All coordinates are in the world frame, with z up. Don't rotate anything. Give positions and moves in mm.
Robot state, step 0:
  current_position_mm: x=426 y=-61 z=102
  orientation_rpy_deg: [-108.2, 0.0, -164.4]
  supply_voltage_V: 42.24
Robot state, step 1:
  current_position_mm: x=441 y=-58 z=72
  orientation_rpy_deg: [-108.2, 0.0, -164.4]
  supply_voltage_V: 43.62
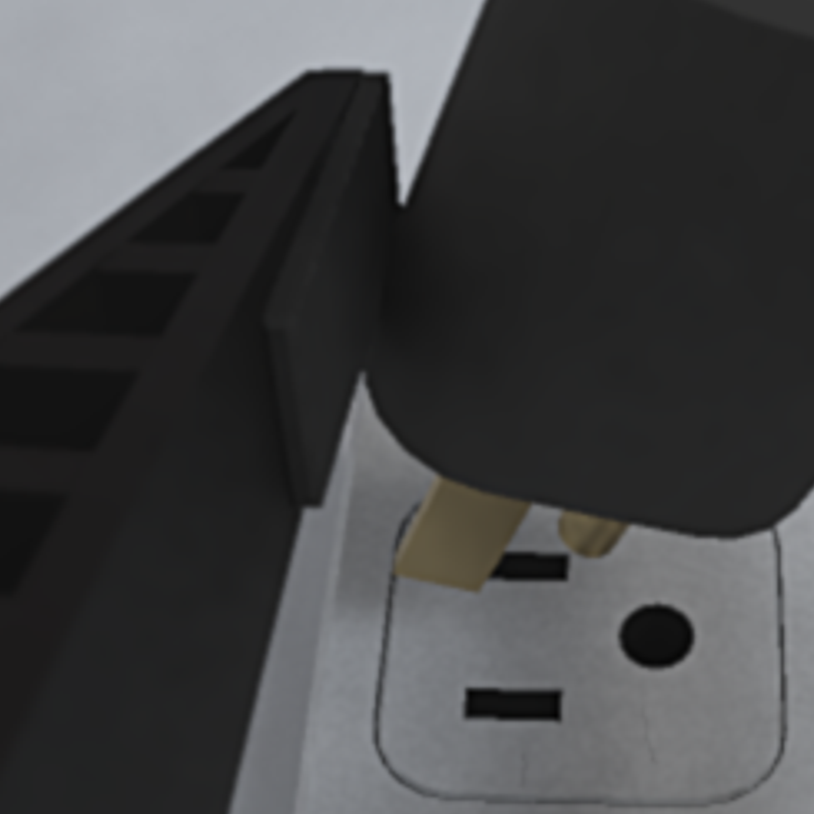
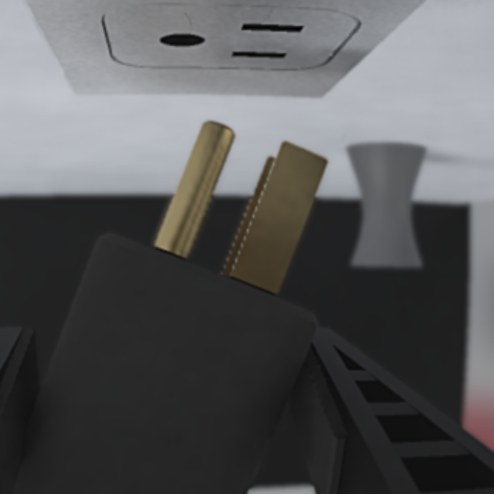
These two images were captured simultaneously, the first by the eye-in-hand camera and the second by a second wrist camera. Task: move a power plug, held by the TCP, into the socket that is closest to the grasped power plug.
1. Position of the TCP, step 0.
x=426 y=-61 z=102

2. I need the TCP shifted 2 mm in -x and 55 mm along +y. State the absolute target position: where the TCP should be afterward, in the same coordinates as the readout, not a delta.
x=439 y=-3 z=72
